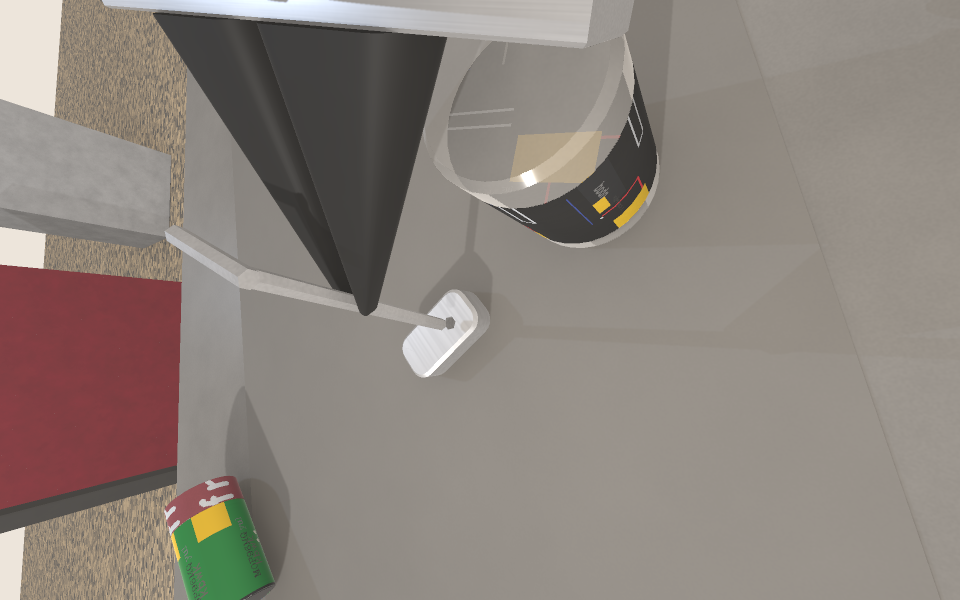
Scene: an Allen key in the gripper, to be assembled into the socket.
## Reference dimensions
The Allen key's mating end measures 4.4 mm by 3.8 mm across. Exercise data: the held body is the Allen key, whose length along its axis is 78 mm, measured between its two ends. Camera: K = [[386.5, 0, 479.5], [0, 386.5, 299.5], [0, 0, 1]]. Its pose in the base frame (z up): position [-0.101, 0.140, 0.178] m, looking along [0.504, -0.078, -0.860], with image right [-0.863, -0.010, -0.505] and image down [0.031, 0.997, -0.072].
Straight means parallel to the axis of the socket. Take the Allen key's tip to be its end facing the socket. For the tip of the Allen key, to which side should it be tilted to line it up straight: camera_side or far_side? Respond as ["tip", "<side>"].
["tip", "camera_side"]
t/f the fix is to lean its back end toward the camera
false
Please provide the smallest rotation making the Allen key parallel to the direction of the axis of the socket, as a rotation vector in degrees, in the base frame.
[-6, 6, 0]
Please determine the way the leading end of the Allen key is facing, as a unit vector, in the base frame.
[0.11, 0.10, -0.99]
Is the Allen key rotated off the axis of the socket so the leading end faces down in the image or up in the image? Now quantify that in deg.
Down, 6 deg
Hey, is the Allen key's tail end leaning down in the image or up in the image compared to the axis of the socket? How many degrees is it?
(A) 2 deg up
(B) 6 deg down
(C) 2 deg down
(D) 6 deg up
D
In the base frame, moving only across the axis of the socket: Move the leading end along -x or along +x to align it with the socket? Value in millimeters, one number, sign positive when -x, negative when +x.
0.4
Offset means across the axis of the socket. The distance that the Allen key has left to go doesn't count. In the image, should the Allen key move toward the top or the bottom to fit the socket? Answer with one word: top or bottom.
top
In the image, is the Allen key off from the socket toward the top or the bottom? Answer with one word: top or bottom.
bottom
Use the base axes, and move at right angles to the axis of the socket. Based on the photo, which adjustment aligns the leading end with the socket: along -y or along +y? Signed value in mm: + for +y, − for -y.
-0.6
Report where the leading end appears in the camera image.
(441, 324)
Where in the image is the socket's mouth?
(449, 323)
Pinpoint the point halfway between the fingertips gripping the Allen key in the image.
(359, 306)
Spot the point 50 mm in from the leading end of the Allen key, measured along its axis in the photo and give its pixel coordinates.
(341, 299)
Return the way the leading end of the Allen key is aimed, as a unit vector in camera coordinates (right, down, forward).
[0.40, 0.18, 0.90]
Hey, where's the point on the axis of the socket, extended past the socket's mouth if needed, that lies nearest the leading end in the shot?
(442, 322)
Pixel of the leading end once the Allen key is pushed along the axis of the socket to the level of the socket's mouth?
(449, 324)
